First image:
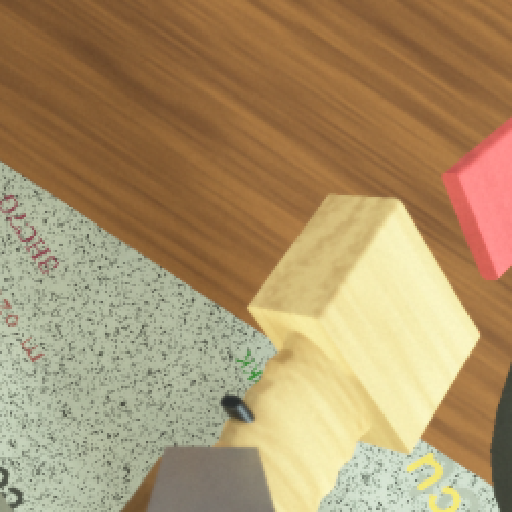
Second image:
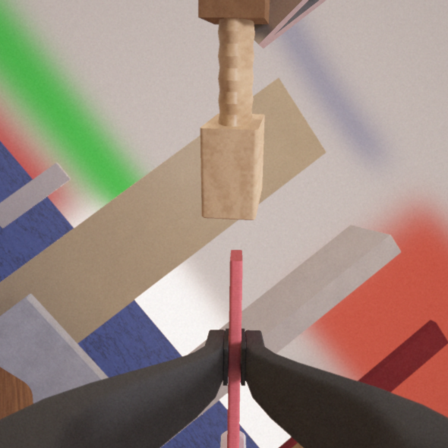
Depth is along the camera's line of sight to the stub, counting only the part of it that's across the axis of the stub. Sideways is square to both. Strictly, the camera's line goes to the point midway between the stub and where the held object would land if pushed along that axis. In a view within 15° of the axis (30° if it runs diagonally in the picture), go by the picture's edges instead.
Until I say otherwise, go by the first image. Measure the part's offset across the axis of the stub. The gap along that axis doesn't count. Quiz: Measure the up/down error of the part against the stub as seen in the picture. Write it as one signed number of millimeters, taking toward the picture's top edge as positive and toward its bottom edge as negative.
+2.0 mm
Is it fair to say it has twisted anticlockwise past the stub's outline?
No
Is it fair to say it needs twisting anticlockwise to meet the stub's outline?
Yes
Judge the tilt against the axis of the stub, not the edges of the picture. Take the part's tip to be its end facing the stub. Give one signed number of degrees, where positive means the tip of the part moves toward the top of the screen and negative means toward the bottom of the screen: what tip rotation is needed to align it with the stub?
-13
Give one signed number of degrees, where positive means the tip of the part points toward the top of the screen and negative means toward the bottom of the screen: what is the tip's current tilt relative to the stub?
13
